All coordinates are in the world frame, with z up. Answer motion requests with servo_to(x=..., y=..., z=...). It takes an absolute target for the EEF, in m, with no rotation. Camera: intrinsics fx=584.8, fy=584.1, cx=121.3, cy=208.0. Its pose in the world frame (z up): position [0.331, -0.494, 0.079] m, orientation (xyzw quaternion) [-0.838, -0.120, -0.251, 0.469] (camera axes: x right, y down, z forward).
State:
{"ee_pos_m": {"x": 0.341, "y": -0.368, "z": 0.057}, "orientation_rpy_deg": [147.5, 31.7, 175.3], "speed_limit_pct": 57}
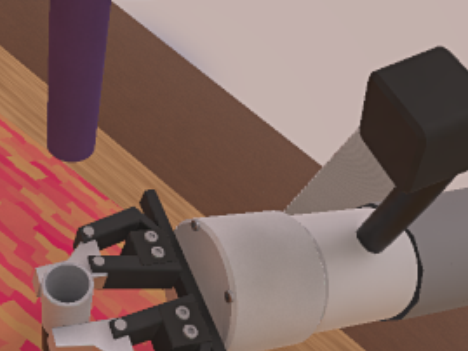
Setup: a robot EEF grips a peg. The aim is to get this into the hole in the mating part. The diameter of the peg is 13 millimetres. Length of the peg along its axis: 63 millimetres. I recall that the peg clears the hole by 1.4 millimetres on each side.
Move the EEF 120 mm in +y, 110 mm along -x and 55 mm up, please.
servo_to(x=0.231, y=-0.248, z=0.112)

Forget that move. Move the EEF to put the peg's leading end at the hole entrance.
servo_to(x=0.370, y=-0.348, z=0.001)

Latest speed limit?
57%
